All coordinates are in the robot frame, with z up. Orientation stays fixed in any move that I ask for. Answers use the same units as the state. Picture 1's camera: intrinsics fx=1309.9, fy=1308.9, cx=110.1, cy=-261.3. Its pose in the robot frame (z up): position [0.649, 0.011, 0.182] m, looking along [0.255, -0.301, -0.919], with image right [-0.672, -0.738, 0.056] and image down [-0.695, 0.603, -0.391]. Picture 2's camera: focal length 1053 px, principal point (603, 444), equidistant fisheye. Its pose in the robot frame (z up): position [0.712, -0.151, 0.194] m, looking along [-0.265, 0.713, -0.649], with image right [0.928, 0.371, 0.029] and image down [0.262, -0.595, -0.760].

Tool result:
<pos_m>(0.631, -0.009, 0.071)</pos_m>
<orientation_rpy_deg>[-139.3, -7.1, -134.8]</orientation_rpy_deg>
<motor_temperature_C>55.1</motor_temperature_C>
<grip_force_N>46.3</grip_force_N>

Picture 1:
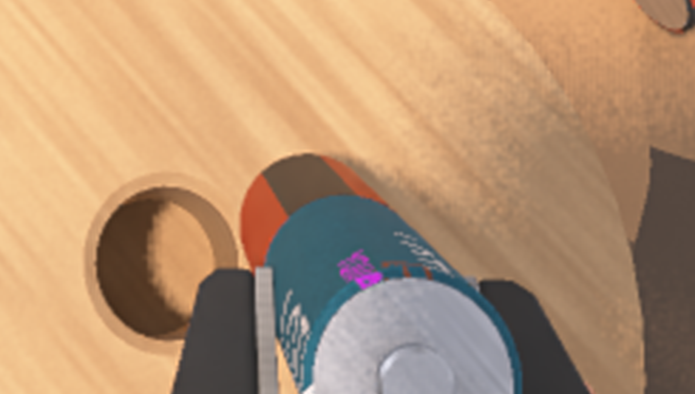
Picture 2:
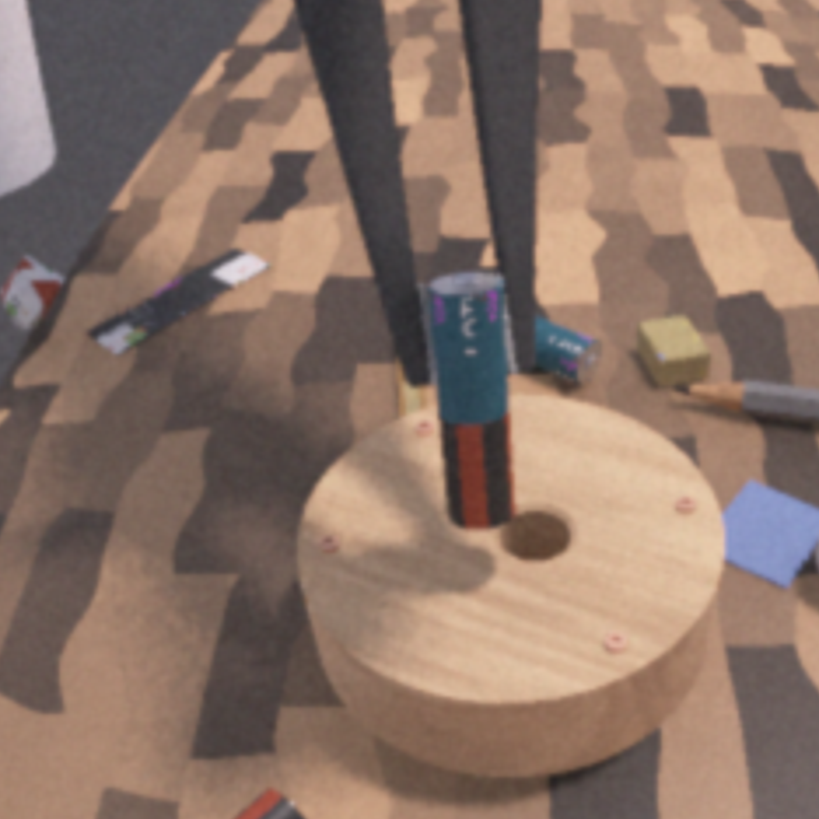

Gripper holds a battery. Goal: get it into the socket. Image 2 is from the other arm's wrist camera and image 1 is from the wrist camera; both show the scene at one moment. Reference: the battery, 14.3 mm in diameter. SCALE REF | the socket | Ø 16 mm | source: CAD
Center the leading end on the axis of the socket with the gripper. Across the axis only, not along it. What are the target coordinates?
(0.637, 0.003, 0.071)

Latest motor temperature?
55.1 C
